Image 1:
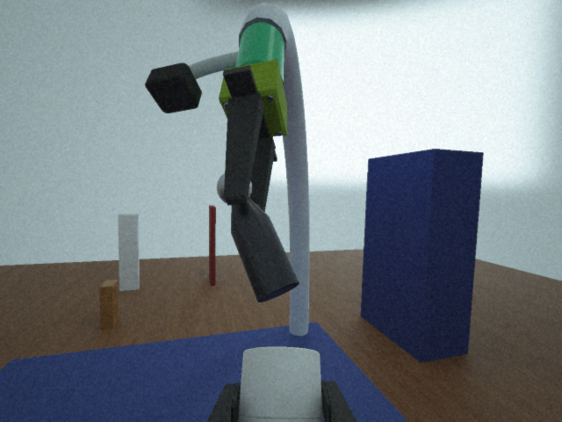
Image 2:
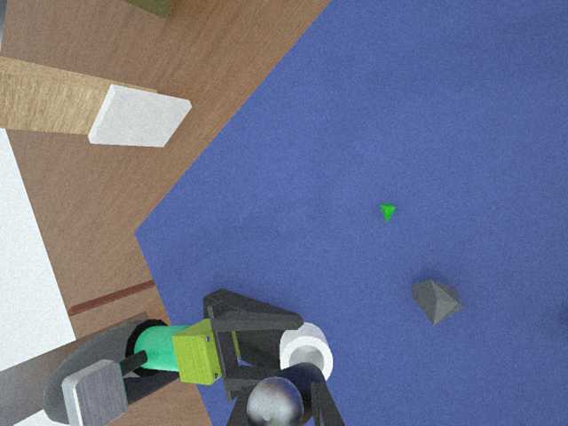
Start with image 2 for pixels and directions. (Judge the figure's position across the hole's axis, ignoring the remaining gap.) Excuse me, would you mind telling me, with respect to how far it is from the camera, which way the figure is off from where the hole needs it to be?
Too near the camera
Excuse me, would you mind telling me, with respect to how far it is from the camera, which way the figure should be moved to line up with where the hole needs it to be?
Farther from the camera
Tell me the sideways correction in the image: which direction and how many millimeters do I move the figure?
Right, 3.0 mm
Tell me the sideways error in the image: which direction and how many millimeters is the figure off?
Left, 3.0 mm
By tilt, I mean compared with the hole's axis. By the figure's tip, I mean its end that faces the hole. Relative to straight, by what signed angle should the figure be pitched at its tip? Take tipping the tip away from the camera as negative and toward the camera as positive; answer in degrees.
+25°
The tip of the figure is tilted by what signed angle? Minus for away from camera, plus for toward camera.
-25°
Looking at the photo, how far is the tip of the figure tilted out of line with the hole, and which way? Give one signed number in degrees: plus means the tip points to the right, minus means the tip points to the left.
11°
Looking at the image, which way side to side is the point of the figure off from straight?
Right
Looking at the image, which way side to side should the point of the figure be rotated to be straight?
Left
